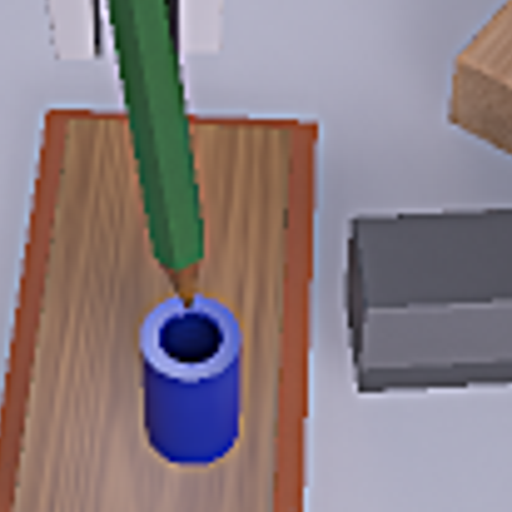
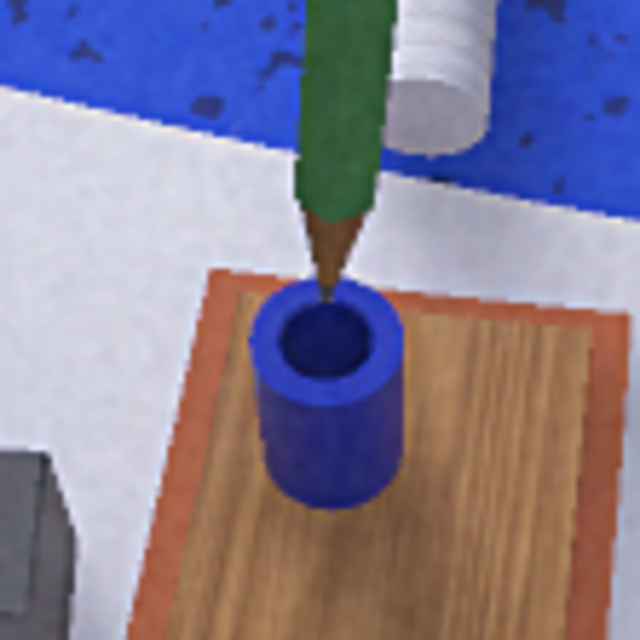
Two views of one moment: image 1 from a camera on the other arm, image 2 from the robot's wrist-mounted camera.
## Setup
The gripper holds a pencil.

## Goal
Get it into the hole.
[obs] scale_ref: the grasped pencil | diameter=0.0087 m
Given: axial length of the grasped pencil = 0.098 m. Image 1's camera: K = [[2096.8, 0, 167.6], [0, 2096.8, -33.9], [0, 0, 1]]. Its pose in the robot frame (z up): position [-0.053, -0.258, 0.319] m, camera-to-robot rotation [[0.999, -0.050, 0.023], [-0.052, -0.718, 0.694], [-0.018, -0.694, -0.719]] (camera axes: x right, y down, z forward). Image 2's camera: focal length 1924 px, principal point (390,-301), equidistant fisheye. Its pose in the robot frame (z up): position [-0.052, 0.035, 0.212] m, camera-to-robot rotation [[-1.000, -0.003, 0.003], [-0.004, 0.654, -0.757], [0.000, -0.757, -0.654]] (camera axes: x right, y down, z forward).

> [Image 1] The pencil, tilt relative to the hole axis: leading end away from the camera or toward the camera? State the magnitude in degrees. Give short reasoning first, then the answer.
Leading end at (189,308)
50 mm back along its center line: (159,128)
If it were straight, that would be at (185,104)
The difference has a component of 22.2 px toward the camera
At about 5.47 px/mm, that's 22.2 / 5.47 = 4.1 mm
Its top leans asin(4.1 / 50) = 5° that way, so its leading end points away from the camera
Answer: 5° away

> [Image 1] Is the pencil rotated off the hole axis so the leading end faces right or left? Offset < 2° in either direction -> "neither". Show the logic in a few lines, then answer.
Leading end at (189,308)
50 mm back along its center line: (159,128)
If it were straight, that would be at (185,104)
The difference has a component of 25.9 px left
At about 7.11 px/mm, that's 25.9 / 7.11 = 3.6 mm
Its top leans asin(3.6 / 50) = 4° that way, so its leading end points right
Answer: right
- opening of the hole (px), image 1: (190,336)
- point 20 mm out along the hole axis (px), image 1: (189,263)
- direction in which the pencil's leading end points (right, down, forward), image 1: [0.09, 0.63, 0.77]
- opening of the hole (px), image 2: (326,339)
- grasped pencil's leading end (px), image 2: (325,300)
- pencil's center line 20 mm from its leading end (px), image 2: (337,179)
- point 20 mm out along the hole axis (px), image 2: (320,237)
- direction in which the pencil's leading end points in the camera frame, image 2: [-0.08, 0.80, 0.59]
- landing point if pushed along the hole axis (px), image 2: (327,339)
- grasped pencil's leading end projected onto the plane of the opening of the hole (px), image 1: (189,337)

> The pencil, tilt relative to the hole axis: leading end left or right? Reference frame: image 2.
left

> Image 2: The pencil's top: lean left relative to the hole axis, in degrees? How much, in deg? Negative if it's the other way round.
-5
